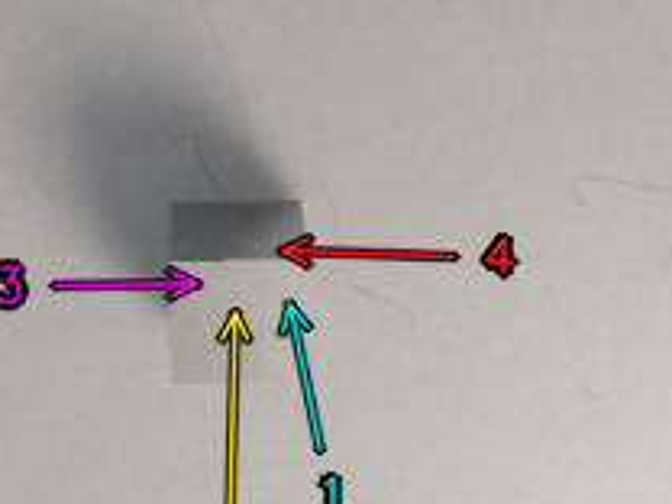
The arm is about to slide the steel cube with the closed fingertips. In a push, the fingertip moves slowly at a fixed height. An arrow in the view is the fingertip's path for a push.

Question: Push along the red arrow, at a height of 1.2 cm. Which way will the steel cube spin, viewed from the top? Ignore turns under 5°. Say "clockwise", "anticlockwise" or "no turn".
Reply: anticlockwise
